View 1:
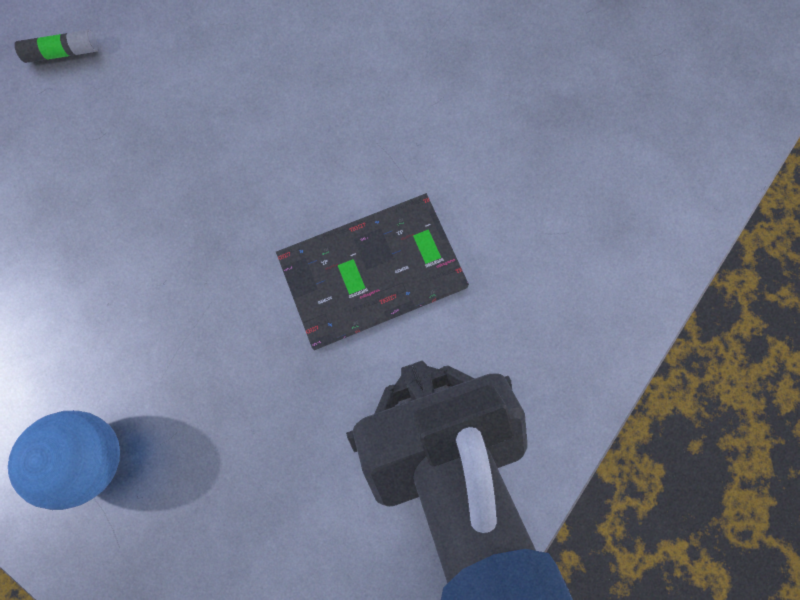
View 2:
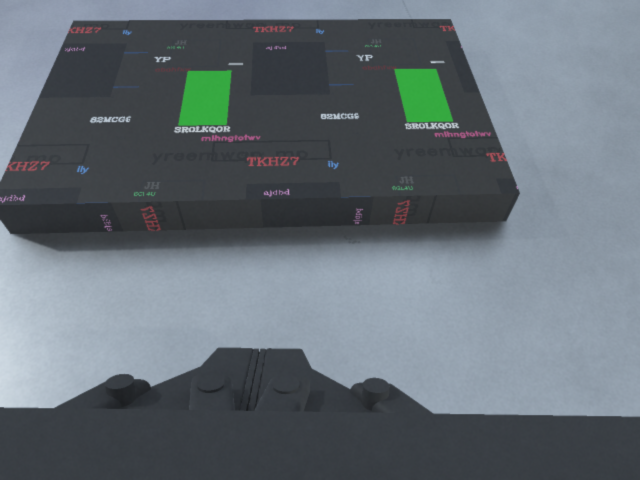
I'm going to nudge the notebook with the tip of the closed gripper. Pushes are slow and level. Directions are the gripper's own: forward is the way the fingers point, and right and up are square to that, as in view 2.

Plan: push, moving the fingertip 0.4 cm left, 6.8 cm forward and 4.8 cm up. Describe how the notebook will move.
It slides along with almost no turn.

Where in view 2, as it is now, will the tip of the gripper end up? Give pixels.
[268, 111]

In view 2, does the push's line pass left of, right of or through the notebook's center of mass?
Through it
